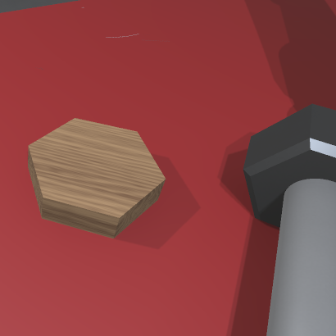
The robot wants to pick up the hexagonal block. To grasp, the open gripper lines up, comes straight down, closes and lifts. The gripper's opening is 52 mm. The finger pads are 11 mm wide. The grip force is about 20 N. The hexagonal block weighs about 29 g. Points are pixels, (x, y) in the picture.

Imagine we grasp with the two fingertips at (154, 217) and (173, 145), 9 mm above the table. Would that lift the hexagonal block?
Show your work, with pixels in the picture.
Way in: clear.
The fingers overlap it by 6 mm from their tips.
They only catch its edge, so the first finger pushes it aside.
Answer: No
